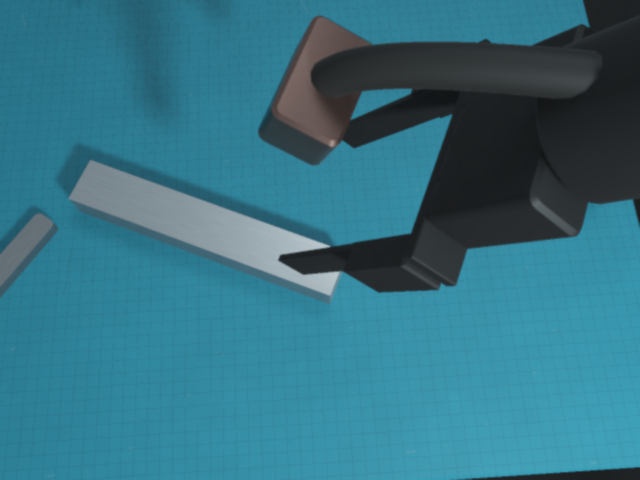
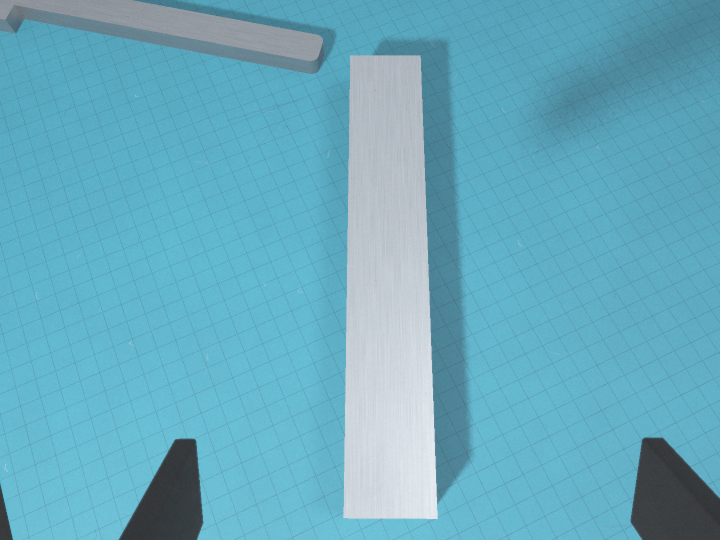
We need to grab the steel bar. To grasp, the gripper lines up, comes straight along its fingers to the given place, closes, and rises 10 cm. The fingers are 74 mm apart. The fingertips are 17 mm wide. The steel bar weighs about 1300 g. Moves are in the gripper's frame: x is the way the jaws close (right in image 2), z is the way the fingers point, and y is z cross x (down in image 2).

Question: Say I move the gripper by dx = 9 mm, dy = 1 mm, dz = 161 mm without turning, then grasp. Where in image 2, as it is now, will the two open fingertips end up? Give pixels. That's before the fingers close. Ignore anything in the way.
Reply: [319, 258] and [486, 258]

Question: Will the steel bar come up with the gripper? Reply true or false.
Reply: true
